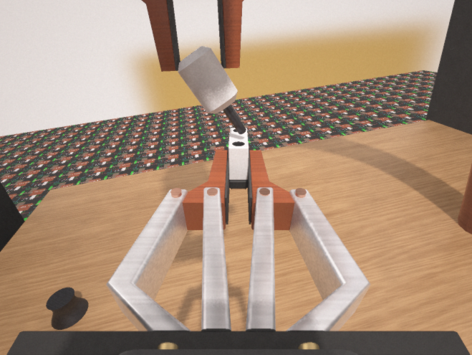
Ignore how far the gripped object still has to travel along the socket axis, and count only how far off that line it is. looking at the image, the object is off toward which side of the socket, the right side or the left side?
the right side

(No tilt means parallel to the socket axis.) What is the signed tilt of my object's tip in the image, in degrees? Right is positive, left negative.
33°

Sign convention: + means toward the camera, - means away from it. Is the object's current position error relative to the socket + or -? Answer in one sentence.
The error is -.

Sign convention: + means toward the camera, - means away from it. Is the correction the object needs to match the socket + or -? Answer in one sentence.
The correction is +.

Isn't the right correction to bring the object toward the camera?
Yes

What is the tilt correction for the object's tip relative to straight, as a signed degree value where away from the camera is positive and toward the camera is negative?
-2°
